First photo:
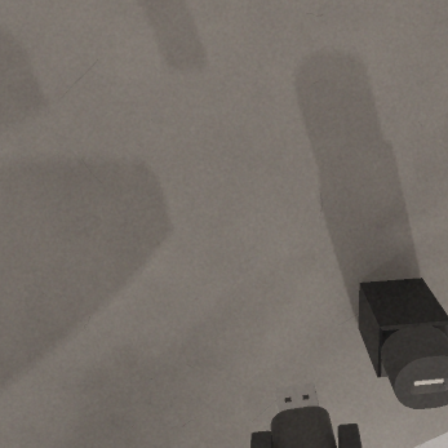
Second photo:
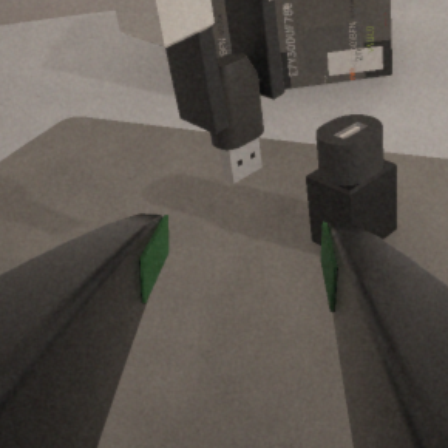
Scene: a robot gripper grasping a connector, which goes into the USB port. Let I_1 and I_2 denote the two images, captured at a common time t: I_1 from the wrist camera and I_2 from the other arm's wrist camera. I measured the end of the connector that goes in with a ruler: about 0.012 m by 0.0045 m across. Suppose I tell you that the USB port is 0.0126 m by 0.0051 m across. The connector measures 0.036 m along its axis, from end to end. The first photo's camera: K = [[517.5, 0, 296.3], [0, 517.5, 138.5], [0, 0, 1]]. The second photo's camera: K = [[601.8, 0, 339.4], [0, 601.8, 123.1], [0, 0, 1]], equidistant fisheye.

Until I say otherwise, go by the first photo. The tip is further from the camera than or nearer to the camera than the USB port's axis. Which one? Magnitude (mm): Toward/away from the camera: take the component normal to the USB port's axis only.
18 mm nearer
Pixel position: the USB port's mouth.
[429, 386]
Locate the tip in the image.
[295, 390]
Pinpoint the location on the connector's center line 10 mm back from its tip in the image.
[299, 416]
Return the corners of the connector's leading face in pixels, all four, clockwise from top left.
[275, 387], [314, 381], [314, 393], [276, 399]
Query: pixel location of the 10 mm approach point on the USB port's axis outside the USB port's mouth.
[441, 410]
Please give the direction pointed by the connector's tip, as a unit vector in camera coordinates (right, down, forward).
[-0.12, -0.26, 0.96]
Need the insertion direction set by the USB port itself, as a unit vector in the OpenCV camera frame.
[-0.12, -0.26, 0.96]
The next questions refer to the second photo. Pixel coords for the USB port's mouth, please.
[351, 130]
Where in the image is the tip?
[243, 173]
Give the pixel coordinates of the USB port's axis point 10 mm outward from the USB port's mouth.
[349, 103]
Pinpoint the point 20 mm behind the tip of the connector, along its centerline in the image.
[235, 113]
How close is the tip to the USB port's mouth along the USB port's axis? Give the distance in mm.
2 mm
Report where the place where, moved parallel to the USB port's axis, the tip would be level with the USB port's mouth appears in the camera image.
[244, 178]
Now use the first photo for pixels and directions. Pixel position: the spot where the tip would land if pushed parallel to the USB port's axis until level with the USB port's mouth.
[294, 386]
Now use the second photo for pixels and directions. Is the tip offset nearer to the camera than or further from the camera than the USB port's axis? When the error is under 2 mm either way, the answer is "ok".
Nearer
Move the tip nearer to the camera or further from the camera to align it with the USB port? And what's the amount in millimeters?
26 mm further
